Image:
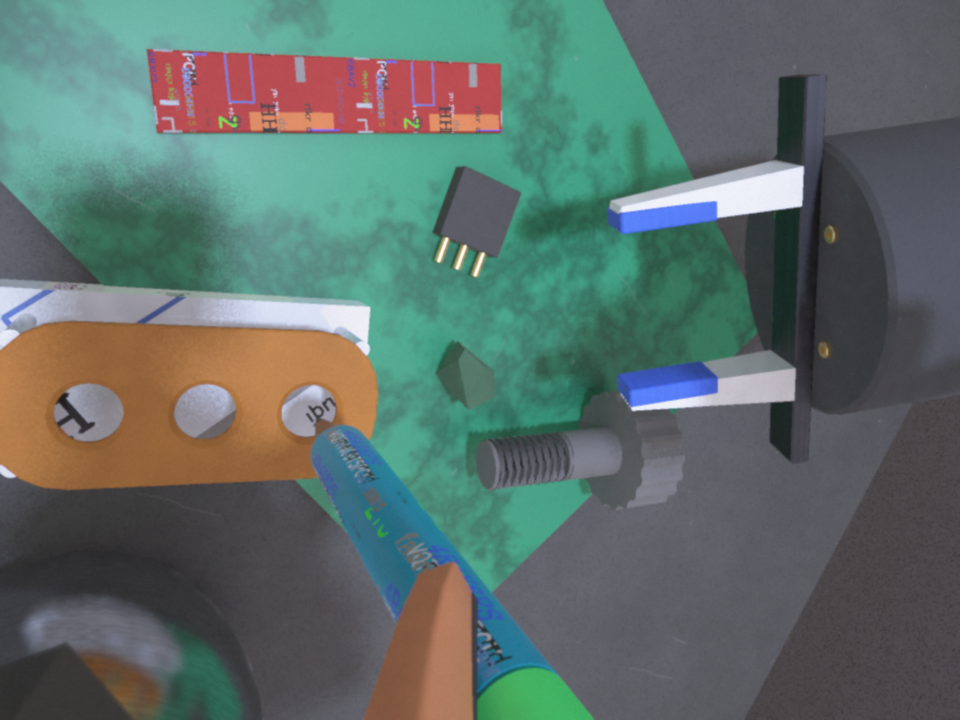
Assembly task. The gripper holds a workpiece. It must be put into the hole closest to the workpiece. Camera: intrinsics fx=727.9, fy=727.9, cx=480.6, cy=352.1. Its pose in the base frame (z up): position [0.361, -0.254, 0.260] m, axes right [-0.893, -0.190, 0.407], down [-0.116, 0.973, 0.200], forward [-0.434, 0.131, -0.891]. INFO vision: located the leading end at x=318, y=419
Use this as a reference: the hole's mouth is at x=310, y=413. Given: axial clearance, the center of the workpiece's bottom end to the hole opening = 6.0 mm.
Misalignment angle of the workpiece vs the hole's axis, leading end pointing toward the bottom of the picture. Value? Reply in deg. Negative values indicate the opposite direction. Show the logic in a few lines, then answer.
Leading end at x=318, y=419
50 mm back along its center line: x=359, y=482
If it were straight, that would be at x=362, y=480
The difference has a component of 1.1 px toward the bottom of the picture
At about 4.03 px/mm, that's 1.1 / 4.03 = 0.3 mm
Its tail end leans asin(0.3 / 50) = 0° that way
=> 0
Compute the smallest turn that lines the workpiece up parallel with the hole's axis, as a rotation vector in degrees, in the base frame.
[0, -1, 0]
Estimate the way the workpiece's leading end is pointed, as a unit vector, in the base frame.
[-0.01, -0.01, -1.00]
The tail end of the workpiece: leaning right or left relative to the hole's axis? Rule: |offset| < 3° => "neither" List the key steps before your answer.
Leading end at x=318, y=419
50 mm back along its center line: x=359, y=482
If it were straight, that would be at x=362, y=480
The difference has a component of 3.5 px left
At about 4.26 px/mm, that's 3.5 / 4.26 = 0.8 mm
Its tail end leans asin(0.8 / 50) = 1° that way, so its leading end points right
=> neither
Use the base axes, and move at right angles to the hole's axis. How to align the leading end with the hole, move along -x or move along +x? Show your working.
Move right ≈ -0.9 mm, along [-0.98, -0.21, 0.00]
Move toward the bottom of the picture ≈ -0.4 mm, along [-0.21, 0.98, 0.00]
x: -0.9 × -0.98 + -0.4 × -0.21 = 1.0 mm
=> +x
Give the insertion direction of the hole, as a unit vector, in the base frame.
[0.00, 0.00, -1.00]
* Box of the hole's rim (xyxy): [282, 386, 338, 439]
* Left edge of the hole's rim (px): x=282, y=416
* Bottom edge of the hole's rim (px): x=312, y=439
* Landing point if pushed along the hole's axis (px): x=314, y=414
